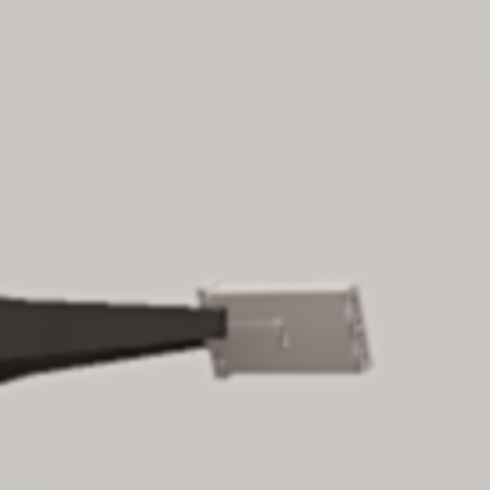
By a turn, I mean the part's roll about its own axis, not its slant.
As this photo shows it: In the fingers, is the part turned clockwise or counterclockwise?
counterclockwise
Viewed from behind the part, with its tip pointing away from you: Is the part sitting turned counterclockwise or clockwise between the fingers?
clockwise
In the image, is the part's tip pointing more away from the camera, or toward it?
toward
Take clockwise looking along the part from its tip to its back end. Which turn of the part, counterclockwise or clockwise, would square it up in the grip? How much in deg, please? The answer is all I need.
clockwise, 21°
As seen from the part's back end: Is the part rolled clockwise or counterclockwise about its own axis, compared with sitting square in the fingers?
clockwise
